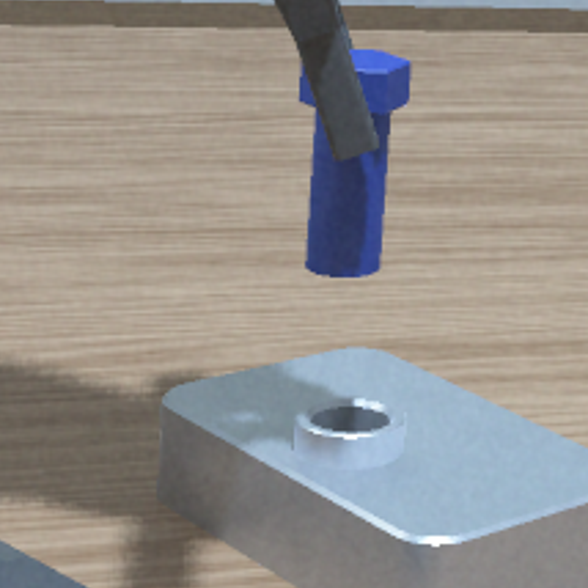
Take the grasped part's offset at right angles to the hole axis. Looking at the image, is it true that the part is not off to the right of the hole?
Yes

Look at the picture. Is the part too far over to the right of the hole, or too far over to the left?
left

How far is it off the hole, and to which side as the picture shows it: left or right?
3.9 mm to the left
